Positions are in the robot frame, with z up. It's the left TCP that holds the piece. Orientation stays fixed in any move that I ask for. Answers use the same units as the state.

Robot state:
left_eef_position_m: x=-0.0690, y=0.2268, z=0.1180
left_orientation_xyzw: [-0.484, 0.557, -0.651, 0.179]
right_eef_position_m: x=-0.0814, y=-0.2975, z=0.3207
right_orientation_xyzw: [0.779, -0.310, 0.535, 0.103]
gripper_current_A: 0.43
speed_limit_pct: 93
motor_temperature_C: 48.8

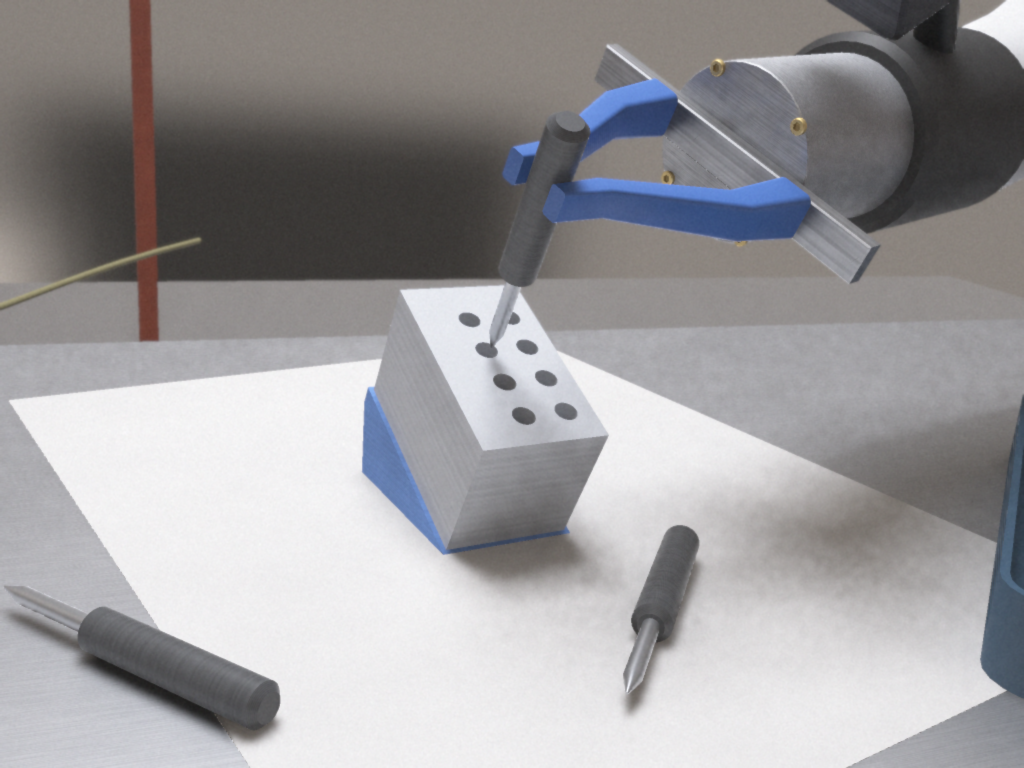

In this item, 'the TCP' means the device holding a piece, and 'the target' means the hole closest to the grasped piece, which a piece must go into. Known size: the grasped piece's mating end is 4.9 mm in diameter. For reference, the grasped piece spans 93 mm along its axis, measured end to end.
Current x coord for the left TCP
-0.0690 m
